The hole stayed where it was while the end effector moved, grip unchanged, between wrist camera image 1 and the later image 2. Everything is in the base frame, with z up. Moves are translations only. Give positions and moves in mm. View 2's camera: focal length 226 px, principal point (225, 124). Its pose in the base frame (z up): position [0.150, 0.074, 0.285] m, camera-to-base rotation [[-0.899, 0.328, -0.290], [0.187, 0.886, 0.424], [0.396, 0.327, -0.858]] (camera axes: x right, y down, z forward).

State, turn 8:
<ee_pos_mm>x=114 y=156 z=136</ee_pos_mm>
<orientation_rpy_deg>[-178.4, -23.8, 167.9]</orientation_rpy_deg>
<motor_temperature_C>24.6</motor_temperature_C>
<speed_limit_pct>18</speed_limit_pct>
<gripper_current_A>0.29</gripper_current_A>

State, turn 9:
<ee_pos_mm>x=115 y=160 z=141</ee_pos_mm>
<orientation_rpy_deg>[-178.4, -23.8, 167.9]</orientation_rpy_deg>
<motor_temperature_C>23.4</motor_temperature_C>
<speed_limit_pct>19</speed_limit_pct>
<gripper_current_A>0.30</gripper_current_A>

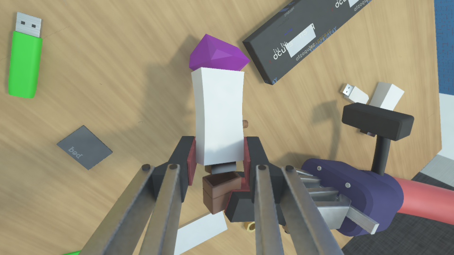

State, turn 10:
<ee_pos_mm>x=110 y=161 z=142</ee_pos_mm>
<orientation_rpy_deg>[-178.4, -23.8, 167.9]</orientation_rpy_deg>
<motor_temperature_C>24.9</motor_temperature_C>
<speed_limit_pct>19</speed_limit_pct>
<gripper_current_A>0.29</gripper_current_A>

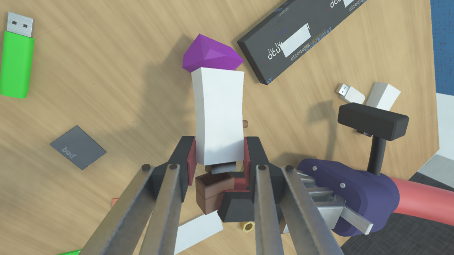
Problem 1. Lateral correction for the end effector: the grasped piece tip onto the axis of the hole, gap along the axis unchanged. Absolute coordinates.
x=115 y=160 z=143
